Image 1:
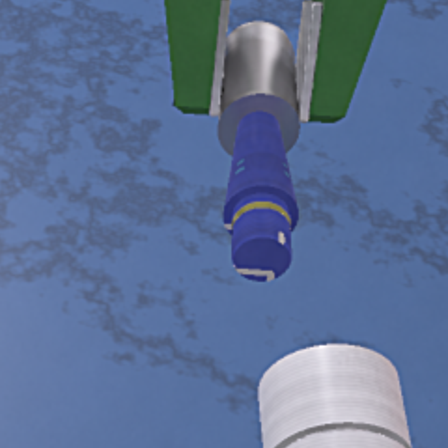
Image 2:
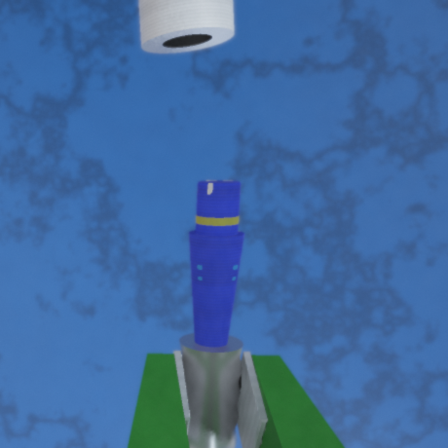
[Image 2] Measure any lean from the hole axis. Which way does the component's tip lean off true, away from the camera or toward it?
Toward
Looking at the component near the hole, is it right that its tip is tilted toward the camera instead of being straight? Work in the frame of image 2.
Yes
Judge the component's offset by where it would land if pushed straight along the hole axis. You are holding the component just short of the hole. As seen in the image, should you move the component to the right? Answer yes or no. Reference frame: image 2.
No
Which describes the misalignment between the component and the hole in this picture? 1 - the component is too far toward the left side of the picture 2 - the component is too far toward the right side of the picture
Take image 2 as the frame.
2
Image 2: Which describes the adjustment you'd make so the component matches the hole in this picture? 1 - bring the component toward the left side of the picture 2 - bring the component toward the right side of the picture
1
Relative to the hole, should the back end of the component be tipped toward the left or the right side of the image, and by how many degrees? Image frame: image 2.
Toward the right side, 5.2 degrees
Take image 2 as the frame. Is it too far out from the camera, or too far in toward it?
Too far out from the camera, 4.9 mm.
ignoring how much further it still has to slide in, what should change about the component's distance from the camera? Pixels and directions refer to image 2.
make it closer
